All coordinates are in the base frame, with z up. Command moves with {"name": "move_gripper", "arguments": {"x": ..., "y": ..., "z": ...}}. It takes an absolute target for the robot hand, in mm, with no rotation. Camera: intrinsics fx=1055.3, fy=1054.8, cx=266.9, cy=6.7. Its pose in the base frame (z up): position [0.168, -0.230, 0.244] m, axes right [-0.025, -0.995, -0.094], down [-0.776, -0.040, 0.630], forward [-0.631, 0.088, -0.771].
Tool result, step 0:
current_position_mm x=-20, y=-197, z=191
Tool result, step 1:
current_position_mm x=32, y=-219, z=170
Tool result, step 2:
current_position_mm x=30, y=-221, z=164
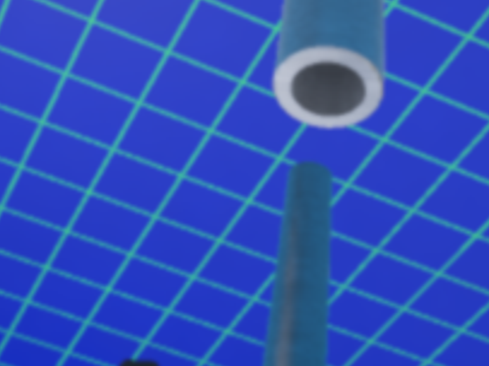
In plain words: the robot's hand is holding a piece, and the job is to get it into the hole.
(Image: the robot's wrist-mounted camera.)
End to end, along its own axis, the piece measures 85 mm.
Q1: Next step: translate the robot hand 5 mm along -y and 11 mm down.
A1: {"name": "move_gripper", "arguments": {"x": 30, "y": -226, "z": 153}}

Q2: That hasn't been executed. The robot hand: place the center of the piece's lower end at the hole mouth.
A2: {"name": "move_gripper", "arguments": {"x": 36, "y": -223, "z": 149}}

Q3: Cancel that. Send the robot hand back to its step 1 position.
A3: {"name": "move_gripper", "arguments": {"x": 32, "y": -219, "z": 170}}
